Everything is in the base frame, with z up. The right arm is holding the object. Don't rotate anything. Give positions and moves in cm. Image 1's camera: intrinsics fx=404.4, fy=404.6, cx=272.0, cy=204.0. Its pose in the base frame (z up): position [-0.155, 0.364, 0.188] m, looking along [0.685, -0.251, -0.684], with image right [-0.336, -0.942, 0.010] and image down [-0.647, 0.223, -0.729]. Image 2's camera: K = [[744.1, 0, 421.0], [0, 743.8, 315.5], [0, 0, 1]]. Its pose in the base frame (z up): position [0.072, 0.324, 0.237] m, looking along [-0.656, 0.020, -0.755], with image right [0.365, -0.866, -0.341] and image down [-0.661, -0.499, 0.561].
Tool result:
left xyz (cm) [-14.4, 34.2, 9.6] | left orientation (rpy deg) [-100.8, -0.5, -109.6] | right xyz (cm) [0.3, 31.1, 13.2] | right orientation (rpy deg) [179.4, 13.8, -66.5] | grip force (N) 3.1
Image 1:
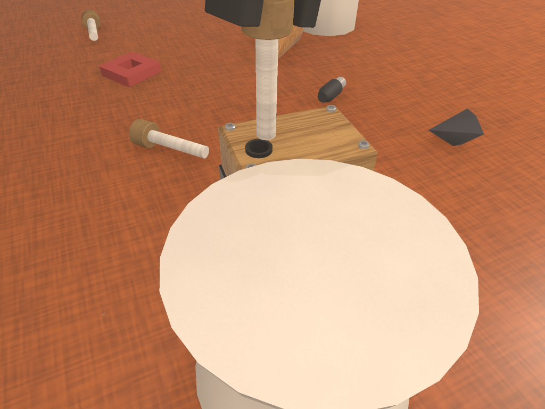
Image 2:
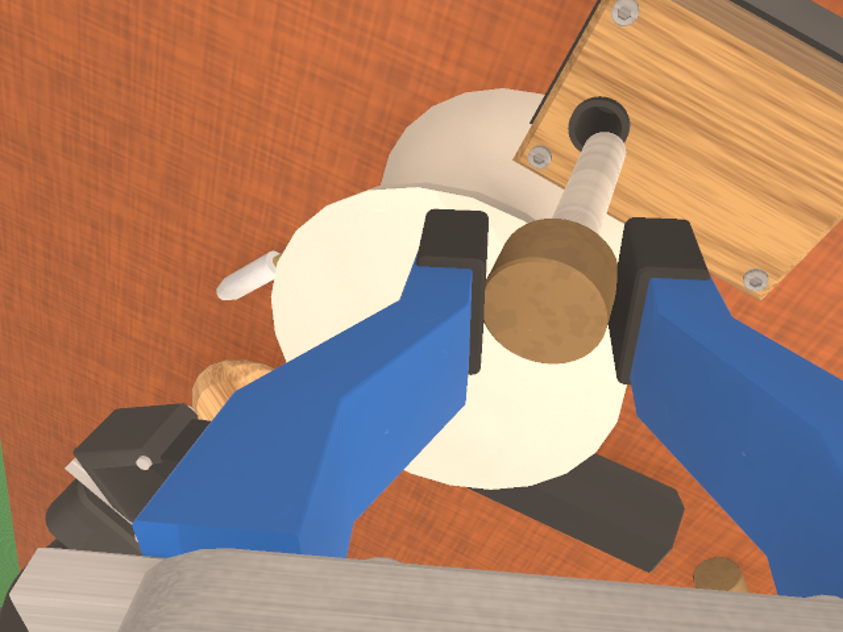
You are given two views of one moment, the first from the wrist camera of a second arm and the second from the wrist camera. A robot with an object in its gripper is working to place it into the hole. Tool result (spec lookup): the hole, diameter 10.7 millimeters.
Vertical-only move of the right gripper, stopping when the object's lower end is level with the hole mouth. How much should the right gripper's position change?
[0.0, 0.0, -0.7]
